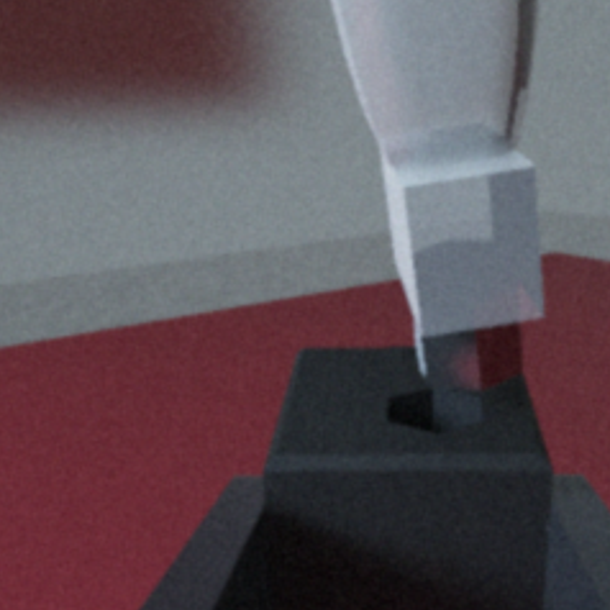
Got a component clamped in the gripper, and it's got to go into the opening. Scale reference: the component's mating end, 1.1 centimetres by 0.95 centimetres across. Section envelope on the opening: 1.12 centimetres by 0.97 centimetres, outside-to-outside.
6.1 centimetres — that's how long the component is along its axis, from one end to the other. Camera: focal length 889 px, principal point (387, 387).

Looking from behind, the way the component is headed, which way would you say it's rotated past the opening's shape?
Counterclockwise.
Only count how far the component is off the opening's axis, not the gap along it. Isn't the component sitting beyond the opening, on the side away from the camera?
No
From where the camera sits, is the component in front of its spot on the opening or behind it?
in front
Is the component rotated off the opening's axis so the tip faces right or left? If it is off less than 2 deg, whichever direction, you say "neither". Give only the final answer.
right
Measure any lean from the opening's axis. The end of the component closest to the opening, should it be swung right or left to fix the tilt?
It should be swung left.
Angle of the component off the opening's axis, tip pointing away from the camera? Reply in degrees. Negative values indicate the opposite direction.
+3
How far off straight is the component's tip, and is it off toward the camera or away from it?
3°, away from the camera
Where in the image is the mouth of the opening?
(434, 409)
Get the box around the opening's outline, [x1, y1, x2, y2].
[387, 388, 483, 432]
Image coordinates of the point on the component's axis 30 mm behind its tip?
(437, 49)
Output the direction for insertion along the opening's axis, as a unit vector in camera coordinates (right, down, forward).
[0.02, 0.91, 0.41]
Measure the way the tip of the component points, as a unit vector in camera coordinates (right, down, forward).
[0.13, 0.89, 0.44]
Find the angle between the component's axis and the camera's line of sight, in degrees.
64 deg
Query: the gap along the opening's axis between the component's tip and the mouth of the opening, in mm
5.2 mm
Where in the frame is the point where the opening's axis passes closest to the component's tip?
(434, 362)
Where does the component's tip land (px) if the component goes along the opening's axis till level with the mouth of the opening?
(469, 416)
